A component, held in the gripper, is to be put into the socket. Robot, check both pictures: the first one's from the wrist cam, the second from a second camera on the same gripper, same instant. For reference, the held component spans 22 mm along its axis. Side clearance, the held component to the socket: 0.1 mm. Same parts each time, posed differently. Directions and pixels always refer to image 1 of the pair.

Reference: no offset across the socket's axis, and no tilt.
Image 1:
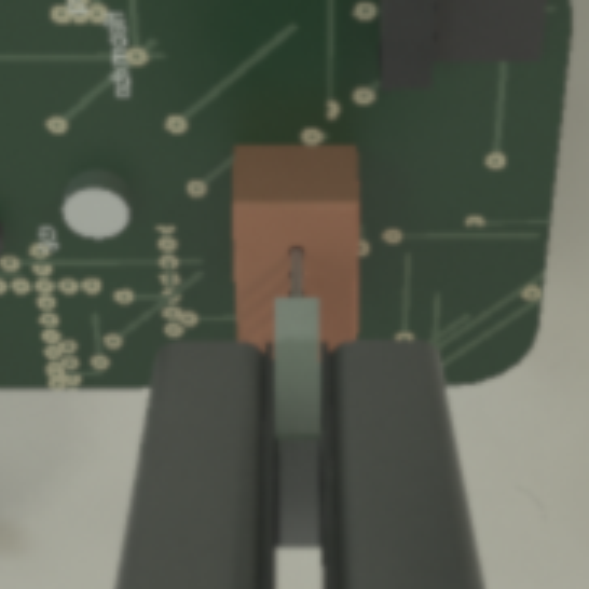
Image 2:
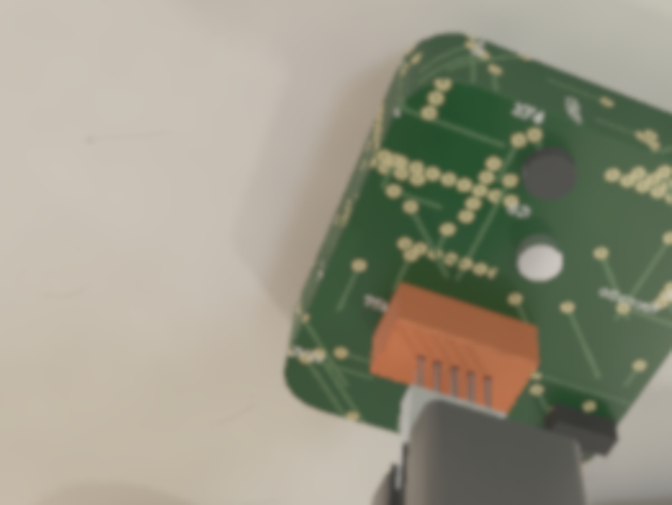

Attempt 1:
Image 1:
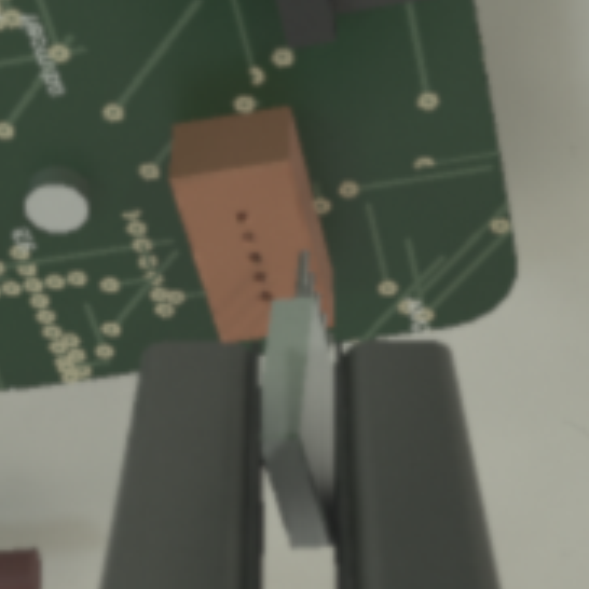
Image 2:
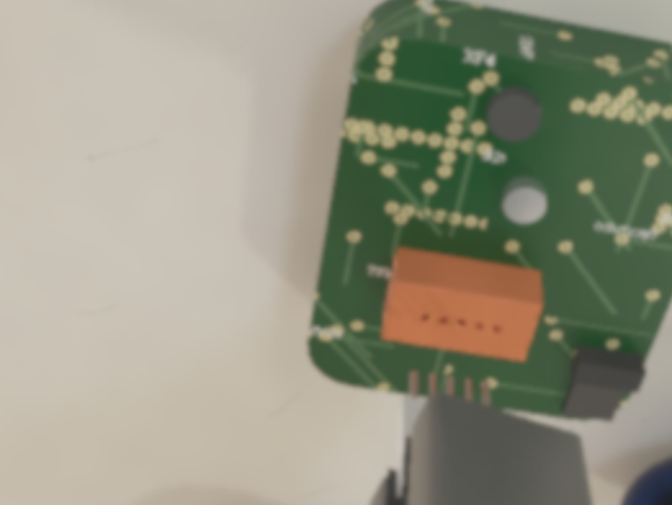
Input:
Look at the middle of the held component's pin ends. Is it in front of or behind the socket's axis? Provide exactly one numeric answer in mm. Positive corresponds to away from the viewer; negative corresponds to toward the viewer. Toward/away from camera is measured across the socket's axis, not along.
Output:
-0.7

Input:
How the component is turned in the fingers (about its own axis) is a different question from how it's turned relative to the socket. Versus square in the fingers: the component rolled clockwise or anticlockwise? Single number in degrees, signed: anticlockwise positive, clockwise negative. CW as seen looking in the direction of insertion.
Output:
11

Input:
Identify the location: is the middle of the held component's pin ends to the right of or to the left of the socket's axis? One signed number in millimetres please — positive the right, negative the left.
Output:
5.5

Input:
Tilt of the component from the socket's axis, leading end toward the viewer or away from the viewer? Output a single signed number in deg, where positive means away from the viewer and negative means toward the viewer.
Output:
0
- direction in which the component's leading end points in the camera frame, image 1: [0.09, -0.61, 0.78]

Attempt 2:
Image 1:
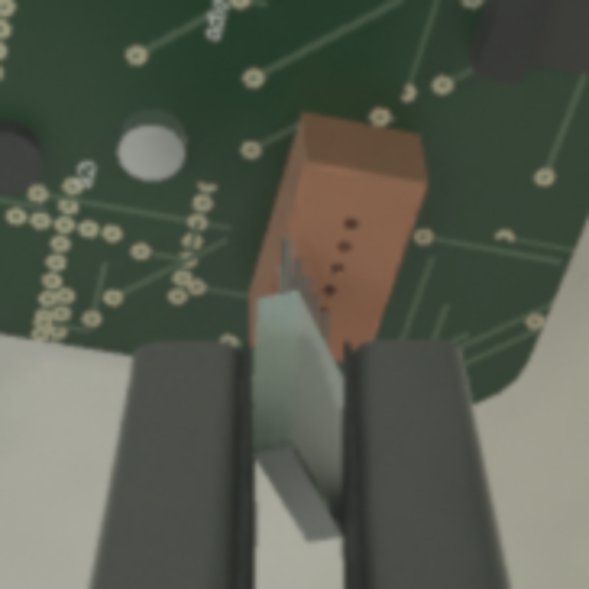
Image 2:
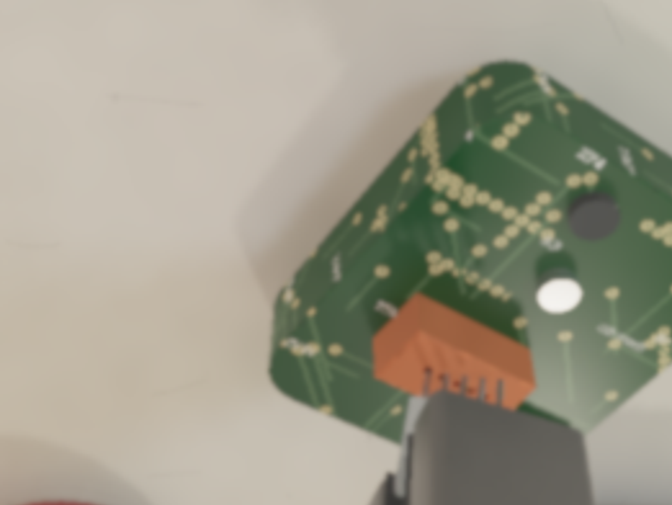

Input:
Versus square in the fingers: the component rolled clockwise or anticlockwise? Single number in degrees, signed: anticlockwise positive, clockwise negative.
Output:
18

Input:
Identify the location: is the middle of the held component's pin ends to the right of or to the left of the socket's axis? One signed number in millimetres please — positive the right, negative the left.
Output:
-2.7

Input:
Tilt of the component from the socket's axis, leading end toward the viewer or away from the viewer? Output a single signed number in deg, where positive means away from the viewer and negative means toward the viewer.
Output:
-11
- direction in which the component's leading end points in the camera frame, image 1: [0.04, -0.69, 0.72]
